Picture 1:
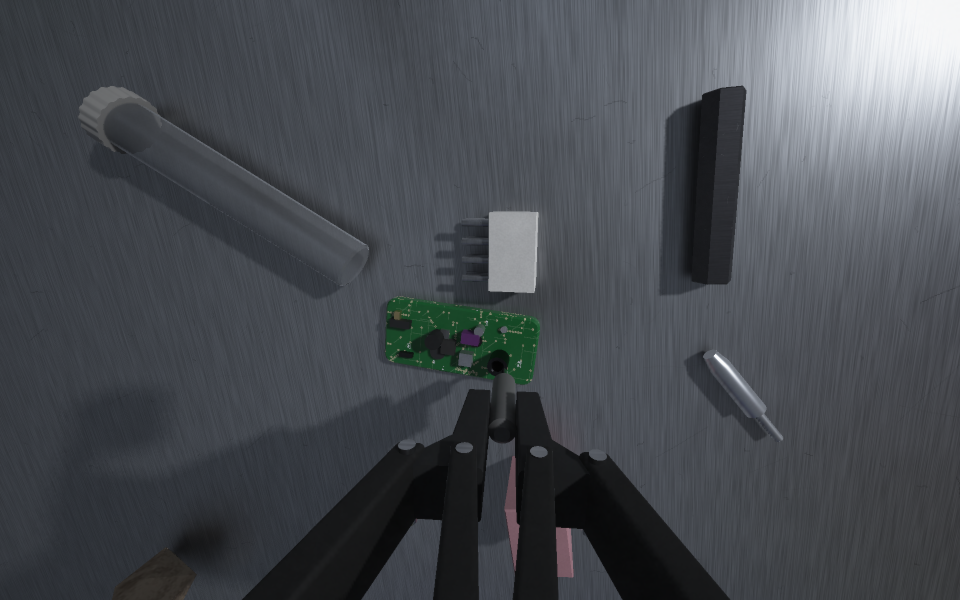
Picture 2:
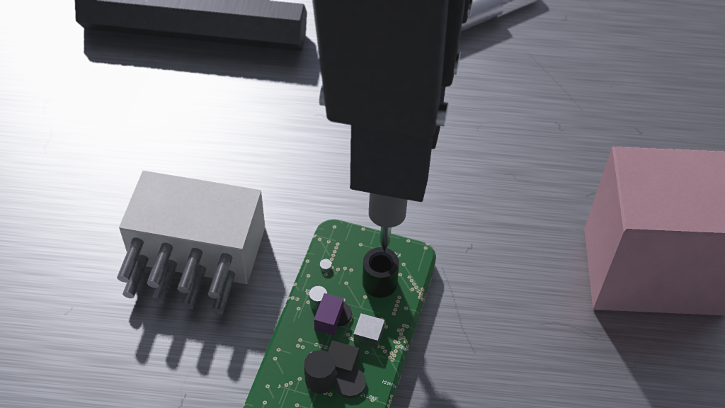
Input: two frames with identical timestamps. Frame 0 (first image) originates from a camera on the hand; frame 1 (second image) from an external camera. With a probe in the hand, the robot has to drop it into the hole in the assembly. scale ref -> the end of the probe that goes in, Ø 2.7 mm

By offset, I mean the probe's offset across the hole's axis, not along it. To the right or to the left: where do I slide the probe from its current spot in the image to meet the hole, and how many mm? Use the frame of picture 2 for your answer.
To the left, 1 mm
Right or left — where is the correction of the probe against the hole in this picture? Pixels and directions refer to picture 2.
Left
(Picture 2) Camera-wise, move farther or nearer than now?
Nearer
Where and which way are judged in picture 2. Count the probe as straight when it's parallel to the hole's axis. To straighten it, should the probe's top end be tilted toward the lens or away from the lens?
Toward the lens, 5.8 degrees.
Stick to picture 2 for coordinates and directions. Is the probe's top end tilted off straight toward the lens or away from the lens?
Away from the lens, 5.8 degrees.
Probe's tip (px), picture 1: (504, 368)
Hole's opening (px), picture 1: (497, 367)
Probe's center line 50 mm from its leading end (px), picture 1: (502, 434)
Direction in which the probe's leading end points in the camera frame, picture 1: [0.05, -0.23, 0.97]
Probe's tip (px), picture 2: (384, 251)
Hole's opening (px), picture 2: (381, 262)
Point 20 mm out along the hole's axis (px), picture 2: (383, 216)
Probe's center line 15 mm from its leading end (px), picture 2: (387, 212)
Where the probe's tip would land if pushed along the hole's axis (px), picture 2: (384, 251)
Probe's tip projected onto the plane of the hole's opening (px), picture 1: (504, 368)
